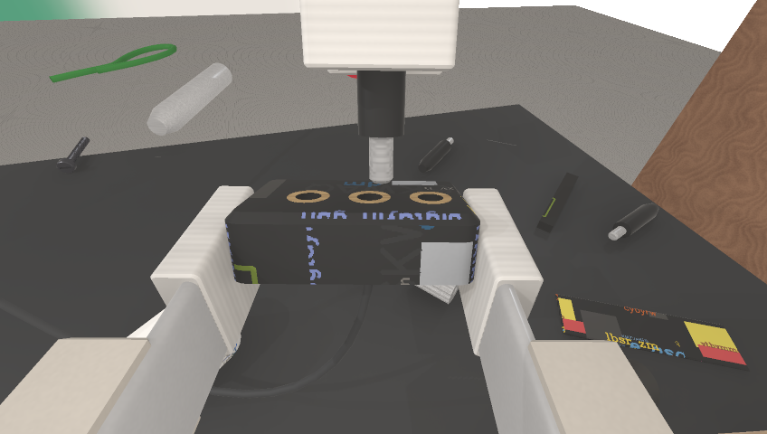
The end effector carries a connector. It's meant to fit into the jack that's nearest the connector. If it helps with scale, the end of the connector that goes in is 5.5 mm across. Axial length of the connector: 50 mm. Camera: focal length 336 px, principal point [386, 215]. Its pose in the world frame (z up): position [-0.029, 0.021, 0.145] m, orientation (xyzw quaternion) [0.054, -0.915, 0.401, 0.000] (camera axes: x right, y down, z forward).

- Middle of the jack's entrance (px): [369, 196]
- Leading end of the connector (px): [381, 181]
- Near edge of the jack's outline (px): [369, 200]
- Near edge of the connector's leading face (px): [381, 183]
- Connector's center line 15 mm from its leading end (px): [381, 115]
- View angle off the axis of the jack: 73.0 degrees
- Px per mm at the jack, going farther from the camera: 1.2
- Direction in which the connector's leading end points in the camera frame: [-0.01, 0.93, 0.37]
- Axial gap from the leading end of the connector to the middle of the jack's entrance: 3.9 mm
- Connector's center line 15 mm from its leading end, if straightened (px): [381, 115]
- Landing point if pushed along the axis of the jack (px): [380, 197]
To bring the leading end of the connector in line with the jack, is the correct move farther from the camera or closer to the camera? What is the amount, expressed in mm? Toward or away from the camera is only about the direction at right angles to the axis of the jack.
0.3 mm farther
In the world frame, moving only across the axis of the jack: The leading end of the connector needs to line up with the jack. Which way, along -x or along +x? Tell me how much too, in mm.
2.7 mm +x
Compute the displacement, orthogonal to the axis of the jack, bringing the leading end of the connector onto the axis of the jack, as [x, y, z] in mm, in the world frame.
[2.7, 0.1, -0.2]
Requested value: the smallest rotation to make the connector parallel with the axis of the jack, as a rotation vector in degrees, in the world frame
[2, 0, 0]
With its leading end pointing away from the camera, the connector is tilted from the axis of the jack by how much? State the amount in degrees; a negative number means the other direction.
1.7
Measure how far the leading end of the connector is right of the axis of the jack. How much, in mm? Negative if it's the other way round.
2.7
